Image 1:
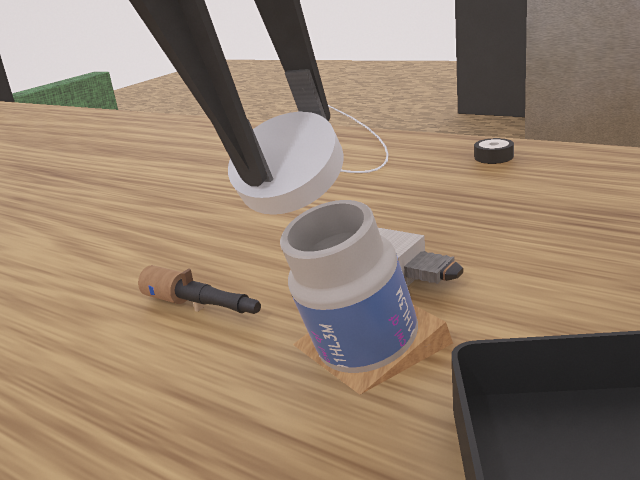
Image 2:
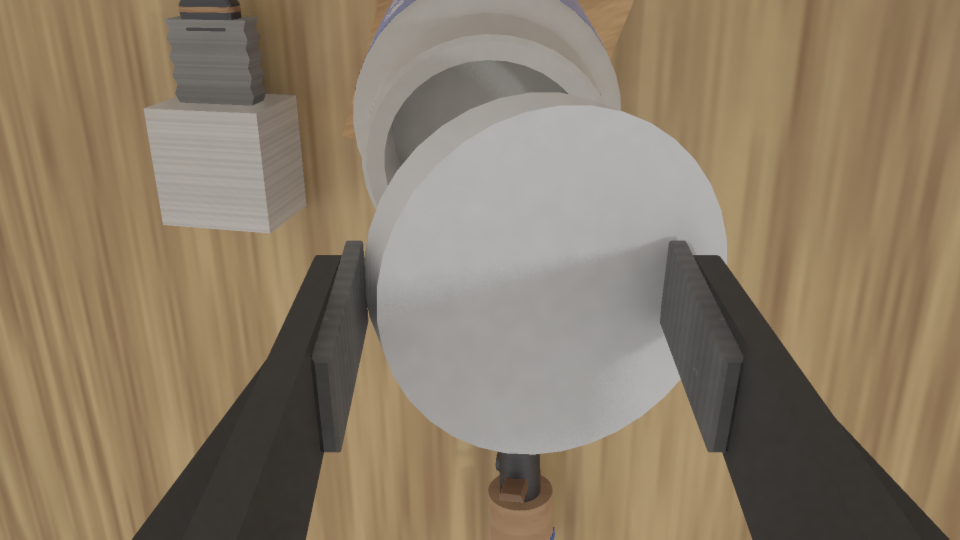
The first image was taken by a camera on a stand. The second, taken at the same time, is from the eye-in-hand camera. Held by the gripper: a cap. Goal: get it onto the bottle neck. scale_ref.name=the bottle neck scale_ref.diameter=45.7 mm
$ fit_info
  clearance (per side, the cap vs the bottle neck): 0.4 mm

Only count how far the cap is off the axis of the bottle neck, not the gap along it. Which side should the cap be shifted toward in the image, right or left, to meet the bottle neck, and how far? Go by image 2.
Left, 5.5 mm
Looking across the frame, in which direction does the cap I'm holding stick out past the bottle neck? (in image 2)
To the right.
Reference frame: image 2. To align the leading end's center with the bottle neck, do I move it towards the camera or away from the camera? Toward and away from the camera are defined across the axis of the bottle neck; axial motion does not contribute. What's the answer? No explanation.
towards
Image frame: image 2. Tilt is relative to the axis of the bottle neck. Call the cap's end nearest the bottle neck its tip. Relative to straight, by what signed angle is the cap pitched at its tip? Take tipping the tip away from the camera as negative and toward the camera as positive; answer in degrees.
-6°
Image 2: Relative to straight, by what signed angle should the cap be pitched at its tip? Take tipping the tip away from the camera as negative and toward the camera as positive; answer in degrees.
+6°
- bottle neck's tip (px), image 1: x=325, y=226
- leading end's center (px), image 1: x=290, y=170
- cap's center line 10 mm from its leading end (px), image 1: x=281, y=154
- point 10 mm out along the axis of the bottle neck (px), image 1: x=318, y=209
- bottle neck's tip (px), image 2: x=489, y=164
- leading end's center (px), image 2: x=532, y=263
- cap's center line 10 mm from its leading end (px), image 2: x=557, y=288
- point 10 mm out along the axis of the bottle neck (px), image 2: x=490, y=186
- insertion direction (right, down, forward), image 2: [0.00, -0.47, 0.88]
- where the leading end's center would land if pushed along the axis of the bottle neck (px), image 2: x=521, y=174
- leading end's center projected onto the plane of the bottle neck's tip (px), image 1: x=315, y=233
